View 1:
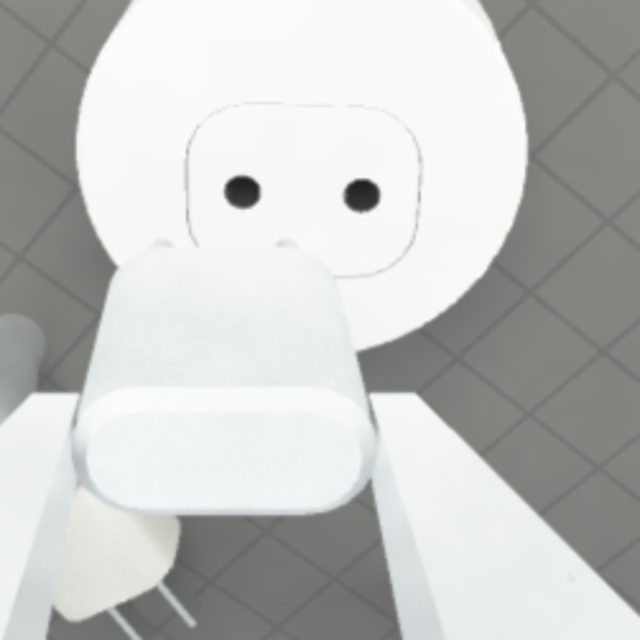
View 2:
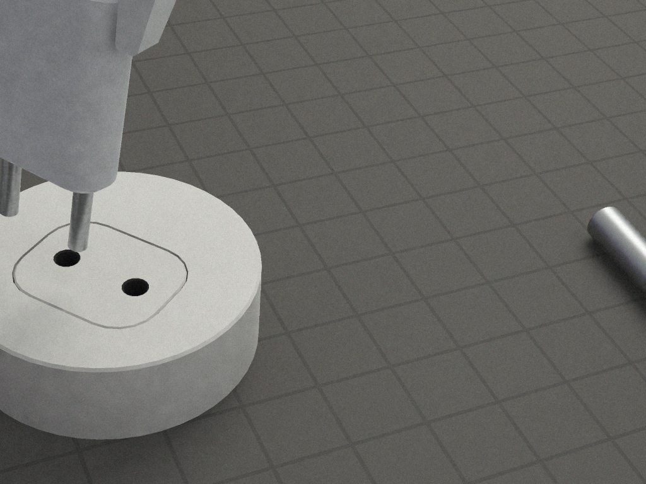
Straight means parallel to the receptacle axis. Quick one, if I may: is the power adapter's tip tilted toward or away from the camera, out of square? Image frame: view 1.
Away

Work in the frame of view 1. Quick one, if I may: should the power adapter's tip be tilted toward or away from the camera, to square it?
Toward

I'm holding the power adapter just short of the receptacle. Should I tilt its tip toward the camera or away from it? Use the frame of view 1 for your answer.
Toward the camera.

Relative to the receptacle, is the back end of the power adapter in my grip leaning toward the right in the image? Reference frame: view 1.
Yes

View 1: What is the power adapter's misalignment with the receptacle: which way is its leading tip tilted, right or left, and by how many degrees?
Left, 4 degrees

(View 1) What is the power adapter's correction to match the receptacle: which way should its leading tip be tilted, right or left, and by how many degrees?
Right, 4 degrees

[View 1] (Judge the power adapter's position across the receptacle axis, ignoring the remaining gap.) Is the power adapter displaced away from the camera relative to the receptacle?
Yes

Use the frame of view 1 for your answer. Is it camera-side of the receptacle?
No.

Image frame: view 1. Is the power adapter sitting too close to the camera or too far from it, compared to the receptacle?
Too far

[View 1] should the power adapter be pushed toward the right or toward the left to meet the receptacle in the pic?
toward the right

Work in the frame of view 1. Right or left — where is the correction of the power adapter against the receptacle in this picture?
Right
